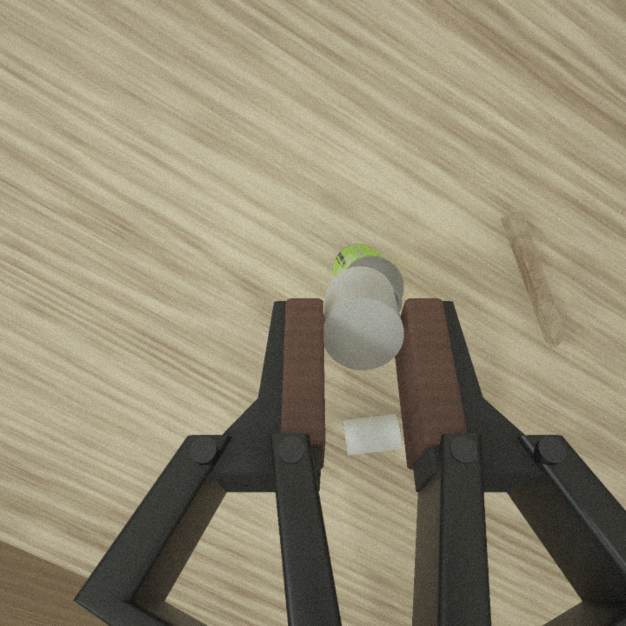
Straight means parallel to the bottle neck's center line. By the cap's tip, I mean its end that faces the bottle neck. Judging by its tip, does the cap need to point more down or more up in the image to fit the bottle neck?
down

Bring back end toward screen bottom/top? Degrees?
Toward screen top, 11.0°

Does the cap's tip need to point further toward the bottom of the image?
Yes

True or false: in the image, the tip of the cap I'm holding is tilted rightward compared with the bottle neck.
True

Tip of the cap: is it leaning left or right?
Right.

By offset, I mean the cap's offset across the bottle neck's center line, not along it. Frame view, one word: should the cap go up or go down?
down

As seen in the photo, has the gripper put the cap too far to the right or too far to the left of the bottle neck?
It has put it too far to the left.

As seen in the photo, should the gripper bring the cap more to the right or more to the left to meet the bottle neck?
It should bring it more to the right.

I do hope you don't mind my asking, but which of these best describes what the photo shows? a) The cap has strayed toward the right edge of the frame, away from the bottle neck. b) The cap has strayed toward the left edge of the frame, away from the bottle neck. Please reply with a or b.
b
